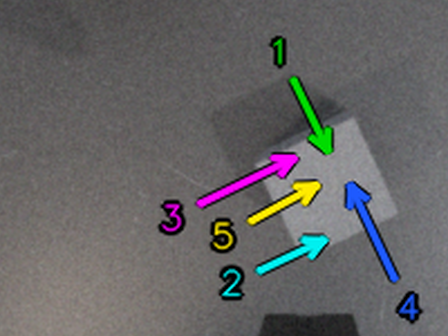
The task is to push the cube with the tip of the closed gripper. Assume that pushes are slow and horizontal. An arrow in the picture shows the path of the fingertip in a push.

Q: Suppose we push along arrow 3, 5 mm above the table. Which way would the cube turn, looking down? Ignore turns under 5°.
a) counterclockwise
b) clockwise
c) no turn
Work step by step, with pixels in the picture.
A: The push goes from (200, 203) to (293, 158).
In the picture, it goes mostly right.
The center of mass is at (326, 179). Projected to the push's height, it's at (325, 173).
The push's line passes above the center of mass.
Pushing right, above the center of mass, turns it clockwise.
Answer: b
